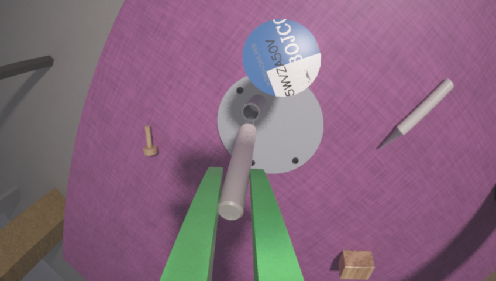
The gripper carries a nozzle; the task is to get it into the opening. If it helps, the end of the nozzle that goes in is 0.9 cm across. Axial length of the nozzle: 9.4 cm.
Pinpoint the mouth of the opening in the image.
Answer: (250, 112)
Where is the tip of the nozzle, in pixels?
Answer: (251, 115)
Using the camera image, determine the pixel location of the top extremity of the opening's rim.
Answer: (250, 104)
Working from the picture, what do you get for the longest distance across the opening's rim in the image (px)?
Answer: 16 px
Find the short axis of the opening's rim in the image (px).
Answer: 14 px
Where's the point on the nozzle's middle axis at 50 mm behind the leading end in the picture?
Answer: (243, 153)
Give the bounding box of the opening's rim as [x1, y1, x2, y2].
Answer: [243, 104, 258, 119]
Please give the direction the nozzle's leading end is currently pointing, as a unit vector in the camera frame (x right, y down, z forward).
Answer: [0.11, -0.50, 0.86]
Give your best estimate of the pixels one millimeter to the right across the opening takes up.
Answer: 1.3
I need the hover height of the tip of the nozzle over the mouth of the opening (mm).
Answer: 5.8 mm
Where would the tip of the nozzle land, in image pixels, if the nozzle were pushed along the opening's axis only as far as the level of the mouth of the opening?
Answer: (253, 112)
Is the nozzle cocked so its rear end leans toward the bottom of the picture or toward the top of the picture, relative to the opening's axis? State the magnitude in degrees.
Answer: down, 7°
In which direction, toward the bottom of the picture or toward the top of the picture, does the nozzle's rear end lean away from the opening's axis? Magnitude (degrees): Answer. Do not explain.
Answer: down, 7°
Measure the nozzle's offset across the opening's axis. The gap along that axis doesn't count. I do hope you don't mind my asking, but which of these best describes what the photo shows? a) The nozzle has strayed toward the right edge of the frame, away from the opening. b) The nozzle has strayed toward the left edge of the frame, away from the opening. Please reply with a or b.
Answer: a
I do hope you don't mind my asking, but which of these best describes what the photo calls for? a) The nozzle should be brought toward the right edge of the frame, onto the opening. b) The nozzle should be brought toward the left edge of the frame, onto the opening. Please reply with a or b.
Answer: b
